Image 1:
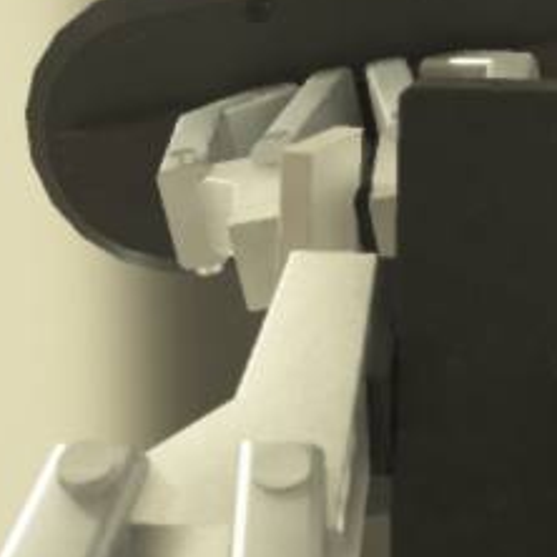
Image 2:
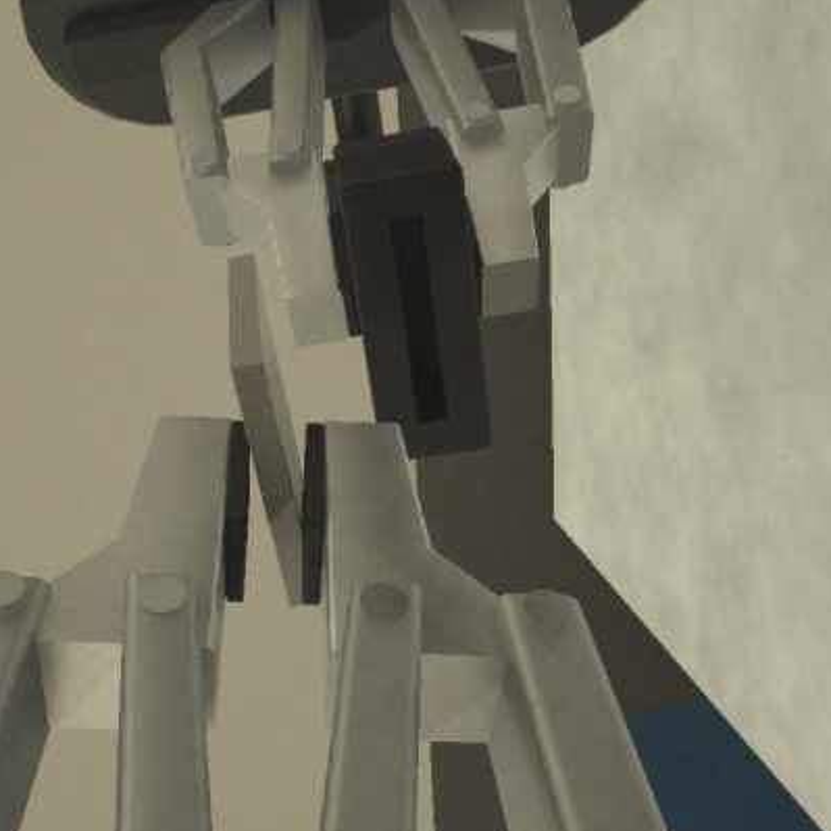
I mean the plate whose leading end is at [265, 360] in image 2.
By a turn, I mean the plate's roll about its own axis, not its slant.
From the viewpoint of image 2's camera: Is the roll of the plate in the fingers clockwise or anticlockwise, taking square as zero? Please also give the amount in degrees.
anticlockwise, 13 degrees
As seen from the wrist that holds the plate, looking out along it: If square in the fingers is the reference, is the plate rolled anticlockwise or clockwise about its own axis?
anticlockwise
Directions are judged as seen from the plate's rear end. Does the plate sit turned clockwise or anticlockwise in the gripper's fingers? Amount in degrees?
anticlockwise, 13 degrees
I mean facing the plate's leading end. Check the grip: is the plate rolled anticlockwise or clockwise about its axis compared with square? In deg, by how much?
clockwise, 13 degrees
